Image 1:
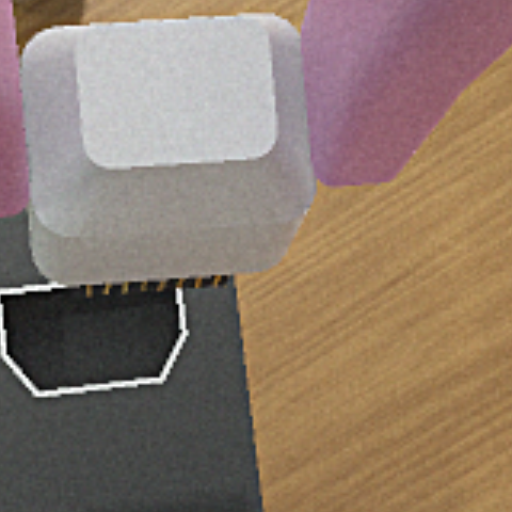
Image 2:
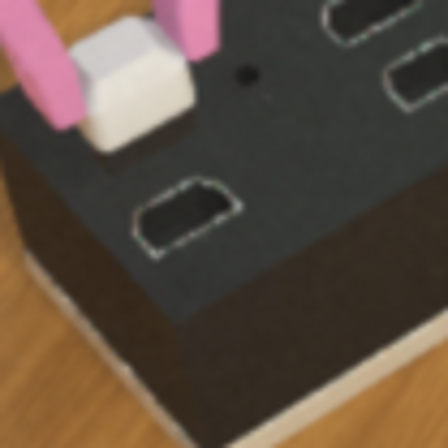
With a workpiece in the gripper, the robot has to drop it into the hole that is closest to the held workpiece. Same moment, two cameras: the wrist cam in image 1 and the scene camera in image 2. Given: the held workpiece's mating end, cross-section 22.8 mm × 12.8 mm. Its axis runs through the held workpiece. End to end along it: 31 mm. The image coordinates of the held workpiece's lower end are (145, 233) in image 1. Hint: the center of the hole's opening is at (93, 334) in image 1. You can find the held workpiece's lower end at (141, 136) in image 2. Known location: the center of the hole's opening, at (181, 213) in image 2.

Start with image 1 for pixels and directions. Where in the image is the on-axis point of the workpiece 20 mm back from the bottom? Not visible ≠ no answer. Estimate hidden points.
(163, 150)
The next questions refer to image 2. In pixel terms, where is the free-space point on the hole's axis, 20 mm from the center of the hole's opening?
(170, 160)
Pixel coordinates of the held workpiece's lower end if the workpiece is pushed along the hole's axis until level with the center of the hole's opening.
(162, 226)
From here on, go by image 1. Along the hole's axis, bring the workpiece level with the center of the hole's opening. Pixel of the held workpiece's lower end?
(136, 327)
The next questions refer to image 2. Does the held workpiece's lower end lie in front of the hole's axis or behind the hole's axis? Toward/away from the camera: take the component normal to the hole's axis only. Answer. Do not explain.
in front
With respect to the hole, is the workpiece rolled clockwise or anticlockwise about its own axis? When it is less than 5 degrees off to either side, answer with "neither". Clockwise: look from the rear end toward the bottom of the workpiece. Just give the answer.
neither
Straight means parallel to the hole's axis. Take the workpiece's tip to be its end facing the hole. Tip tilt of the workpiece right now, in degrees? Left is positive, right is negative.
-2.5°
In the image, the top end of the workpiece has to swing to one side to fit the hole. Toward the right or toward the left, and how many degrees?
Toward the right, 2.5°
